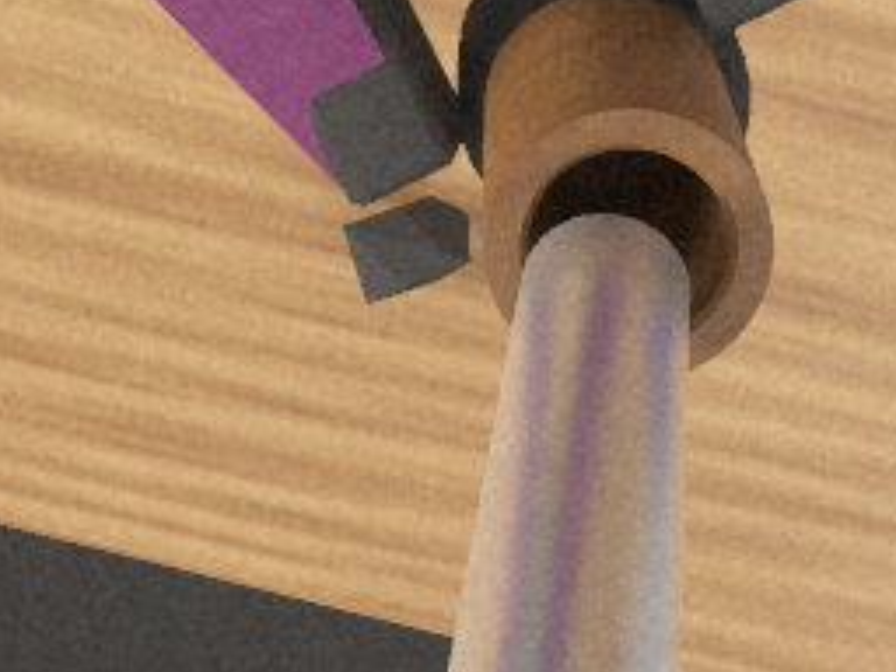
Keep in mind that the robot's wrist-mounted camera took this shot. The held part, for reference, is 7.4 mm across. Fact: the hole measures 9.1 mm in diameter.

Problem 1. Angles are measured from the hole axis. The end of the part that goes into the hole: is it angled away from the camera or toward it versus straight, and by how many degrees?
Toward the camera, 4°
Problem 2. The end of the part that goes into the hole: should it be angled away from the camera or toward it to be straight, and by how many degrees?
Away from the camera, 4°
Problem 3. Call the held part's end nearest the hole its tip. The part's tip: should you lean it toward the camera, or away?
away
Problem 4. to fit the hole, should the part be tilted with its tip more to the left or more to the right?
left
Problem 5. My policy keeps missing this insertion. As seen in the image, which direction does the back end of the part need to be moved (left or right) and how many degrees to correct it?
Right, 6 degrees
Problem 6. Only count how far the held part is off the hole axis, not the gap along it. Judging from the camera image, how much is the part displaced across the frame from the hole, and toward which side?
1 mm toward the left
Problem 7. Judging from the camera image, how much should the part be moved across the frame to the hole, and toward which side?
1 mm toward the right
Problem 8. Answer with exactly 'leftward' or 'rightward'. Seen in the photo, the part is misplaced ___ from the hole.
leftward
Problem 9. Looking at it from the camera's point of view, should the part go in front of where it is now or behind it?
front
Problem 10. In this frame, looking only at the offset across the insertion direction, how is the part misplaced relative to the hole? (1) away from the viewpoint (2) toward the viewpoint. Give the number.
1
